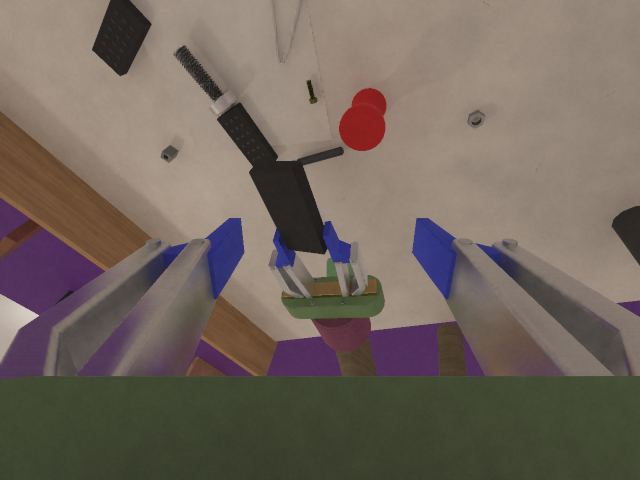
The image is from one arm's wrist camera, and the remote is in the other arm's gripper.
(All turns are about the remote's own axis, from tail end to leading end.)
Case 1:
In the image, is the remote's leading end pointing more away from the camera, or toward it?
toward

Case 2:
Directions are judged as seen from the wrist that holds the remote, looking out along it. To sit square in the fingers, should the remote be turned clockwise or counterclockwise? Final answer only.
clockwise

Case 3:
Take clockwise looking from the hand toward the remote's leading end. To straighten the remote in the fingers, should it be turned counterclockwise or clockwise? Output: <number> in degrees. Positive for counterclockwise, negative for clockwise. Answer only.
-15.2
